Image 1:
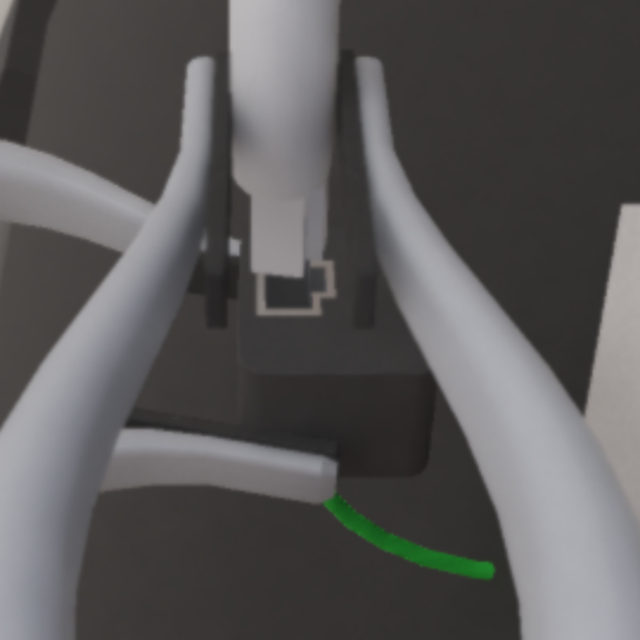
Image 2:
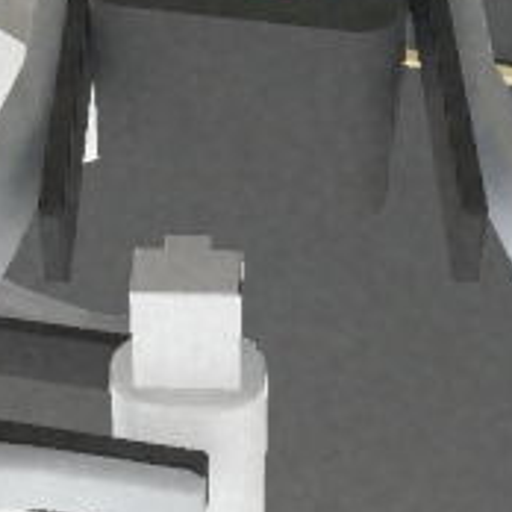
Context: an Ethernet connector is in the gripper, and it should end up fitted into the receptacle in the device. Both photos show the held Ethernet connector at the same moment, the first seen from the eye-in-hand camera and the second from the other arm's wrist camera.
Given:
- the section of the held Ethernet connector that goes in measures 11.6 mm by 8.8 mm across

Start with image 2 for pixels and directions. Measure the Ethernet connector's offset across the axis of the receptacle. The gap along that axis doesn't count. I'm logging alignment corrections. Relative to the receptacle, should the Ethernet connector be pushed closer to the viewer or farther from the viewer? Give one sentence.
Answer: It should be pushed closer to the viewer.
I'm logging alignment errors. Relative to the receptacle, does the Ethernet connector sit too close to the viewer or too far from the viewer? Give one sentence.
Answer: It sits too far from the viewer.
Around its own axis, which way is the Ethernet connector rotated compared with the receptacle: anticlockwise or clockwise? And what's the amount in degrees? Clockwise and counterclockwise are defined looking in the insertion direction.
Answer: Clockwise, 9°
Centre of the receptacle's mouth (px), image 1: (288, 279)
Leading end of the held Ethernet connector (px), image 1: (283, 245)
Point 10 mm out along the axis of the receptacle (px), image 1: (288, 229)
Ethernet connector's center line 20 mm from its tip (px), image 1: (284, 127)
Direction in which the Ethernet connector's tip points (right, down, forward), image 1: [0.02, 0.81, 0.59]
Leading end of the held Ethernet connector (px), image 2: (186, 270)
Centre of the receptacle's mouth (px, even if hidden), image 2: (278, 163)
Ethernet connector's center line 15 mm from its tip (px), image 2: (188, 366)
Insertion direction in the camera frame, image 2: [0.00, -0.82, -0.57]
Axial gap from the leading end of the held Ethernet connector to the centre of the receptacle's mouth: 15.9 mm
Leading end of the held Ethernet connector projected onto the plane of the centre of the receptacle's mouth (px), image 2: (185, 157)
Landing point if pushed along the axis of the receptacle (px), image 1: (282, 327)
